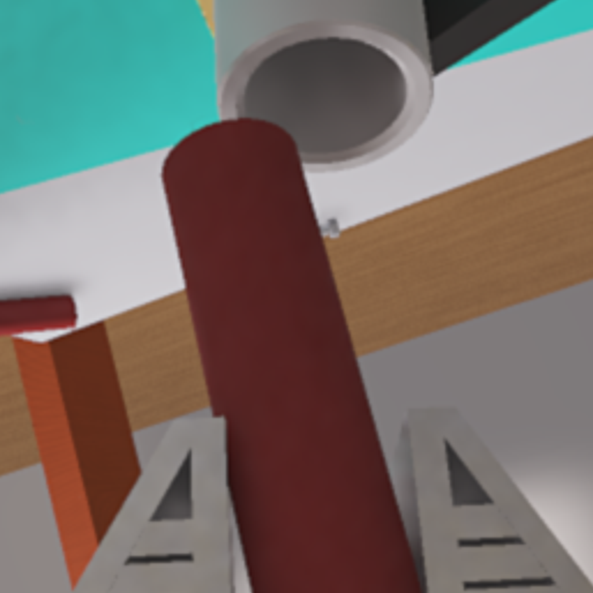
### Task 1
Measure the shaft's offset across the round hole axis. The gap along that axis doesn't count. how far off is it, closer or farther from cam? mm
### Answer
farther, 1 mm
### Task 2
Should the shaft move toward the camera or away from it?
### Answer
toward
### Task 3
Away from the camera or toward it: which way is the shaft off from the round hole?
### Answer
away
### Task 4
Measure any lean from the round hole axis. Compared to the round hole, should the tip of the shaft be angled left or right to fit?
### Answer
Right.
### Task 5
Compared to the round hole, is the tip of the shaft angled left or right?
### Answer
Left.
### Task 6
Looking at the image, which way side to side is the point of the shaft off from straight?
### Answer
Left
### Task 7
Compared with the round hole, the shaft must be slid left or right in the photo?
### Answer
Right
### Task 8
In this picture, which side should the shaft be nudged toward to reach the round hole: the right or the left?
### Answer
It should be nudged toward the right.
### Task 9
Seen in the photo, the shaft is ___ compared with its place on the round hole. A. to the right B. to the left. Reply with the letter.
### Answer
B
